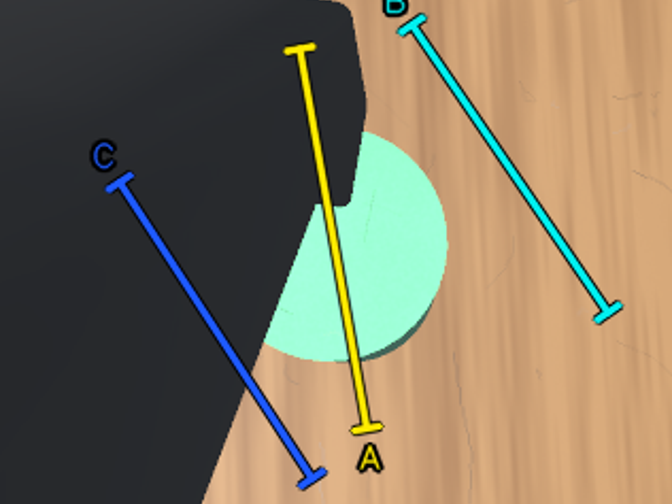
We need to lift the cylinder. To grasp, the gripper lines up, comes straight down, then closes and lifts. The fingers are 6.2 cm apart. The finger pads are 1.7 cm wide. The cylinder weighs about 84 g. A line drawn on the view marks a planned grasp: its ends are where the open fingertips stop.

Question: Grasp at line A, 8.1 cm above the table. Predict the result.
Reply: It's held firmly, and lifts cleanly.
